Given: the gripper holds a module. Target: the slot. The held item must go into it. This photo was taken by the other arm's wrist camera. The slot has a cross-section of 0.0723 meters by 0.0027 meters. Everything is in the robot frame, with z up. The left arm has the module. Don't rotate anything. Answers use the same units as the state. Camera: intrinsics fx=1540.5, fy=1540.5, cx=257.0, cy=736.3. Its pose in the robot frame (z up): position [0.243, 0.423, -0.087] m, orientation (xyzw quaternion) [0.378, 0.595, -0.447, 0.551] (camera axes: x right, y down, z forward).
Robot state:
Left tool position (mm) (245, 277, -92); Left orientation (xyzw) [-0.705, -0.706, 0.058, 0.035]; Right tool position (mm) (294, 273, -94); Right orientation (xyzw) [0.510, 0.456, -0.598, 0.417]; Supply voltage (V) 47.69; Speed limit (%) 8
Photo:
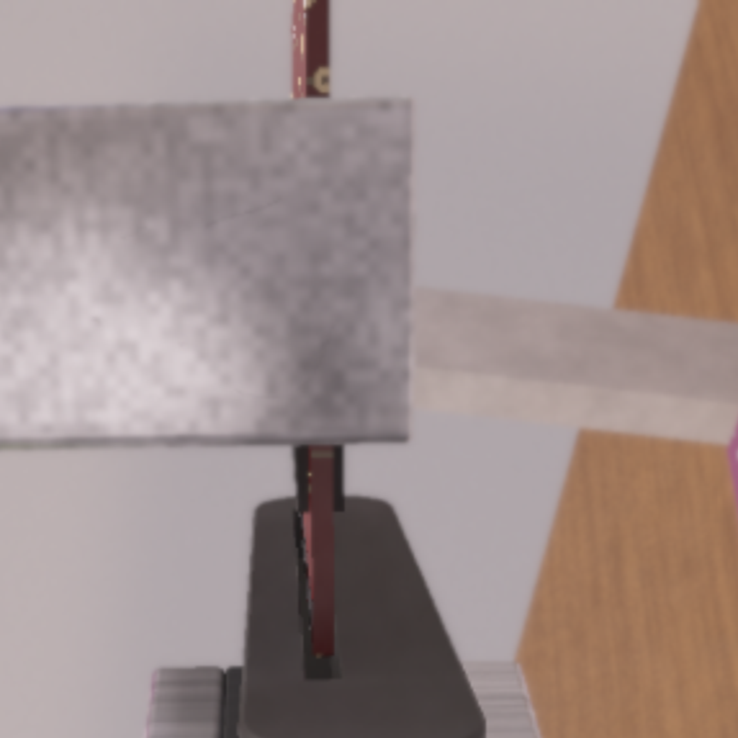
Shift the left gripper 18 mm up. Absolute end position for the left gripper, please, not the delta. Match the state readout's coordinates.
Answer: (245, 277, -74)
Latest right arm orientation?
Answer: [0.510, 0.456, -0.598, 0.417]
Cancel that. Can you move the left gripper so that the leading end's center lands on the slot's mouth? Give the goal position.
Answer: (246, 277, -92)
